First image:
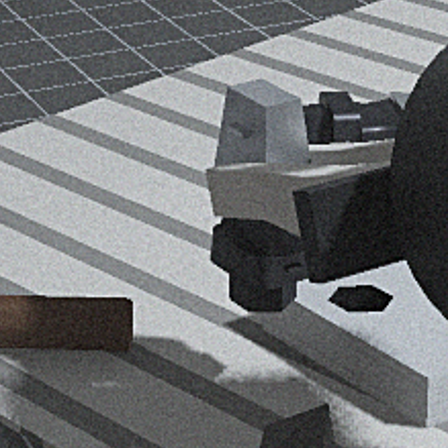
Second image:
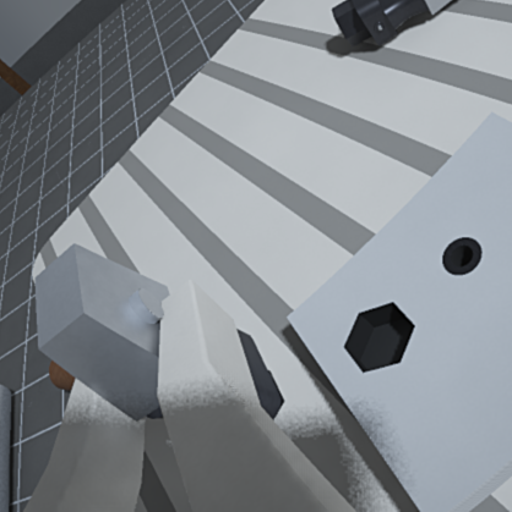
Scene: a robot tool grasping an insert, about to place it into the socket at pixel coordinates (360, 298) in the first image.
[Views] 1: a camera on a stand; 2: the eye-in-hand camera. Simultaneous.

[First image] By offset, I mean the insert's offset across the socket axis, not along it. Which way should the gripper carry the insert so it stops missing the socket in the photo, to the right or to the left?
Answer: It should carry it to the right.
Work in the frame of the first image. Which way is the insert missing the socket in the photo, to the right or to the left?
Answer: It's missing it to the left.
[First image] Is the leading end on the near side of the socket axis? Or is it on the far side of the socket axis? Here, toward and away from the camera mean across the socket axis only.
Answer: near side
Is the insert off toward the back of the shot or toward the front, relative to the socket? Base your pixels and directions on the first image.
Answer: Toward the front
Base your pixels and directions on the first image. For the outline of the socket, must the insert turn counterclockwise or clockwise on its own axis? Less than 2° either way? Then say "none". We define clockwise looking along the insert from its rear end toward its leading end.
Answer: counterclockwise
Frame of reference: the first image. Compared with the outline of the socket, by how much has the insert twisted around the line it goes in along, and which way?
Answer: Clockwise, 4°.
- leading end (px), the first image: (262, 299)
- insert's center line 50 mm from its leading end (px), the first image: (263, 131)
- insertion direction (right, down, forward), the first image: [0.04, 0.93, 0.37]
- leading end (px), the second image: (253, 404)
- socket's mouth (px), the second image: (378, 336)
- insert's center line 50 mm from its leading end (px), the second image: (102, 321)
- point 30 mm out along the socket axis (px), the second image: (322, 284)
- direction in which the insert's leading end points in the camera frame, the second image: [0.64, 0.60, 0.49]
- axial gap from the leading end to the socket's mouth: 8.6 mm
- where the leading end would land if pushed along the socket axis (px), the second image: (271, 414)
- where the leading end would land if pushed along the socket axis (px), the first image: (262, 327)
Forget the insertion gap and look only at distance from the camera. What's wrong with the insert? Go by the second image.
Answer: Too far from the camera.
